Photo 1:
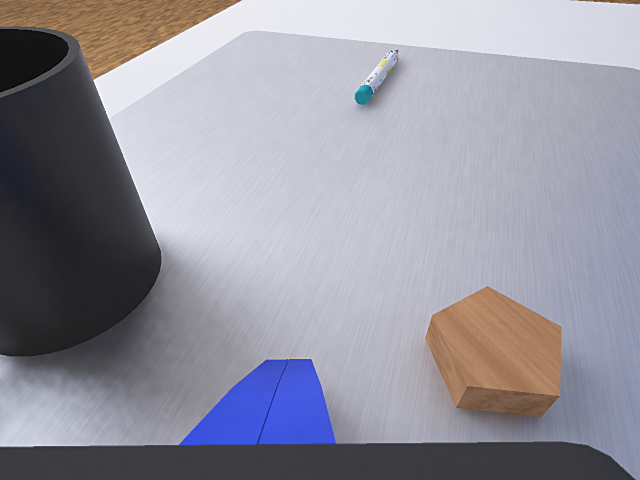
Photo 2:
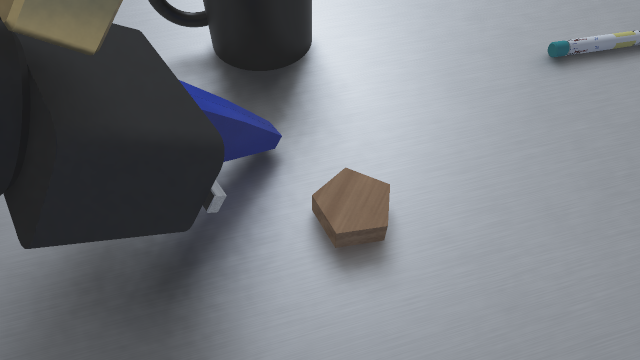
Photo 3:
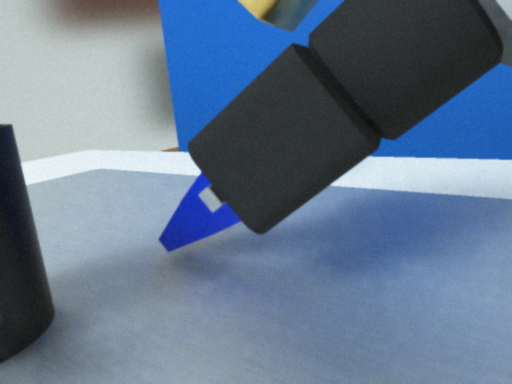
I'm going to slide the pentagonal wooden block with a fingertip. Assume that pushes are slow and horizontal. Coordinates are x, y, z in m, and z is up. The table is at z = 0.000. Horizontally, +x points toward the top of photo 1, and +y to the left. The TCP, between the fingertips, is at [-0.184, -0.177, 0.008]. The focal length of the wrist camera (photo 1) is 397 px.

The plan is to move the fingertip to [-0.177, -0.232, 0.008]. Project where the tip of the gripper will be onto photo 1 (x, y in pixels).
[456, 353]

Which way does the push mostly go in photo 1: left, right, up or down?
right

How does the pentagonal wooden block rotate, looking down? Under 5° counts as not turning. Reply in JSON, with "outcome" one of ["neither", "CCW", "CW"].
{"outcome": "neither"}
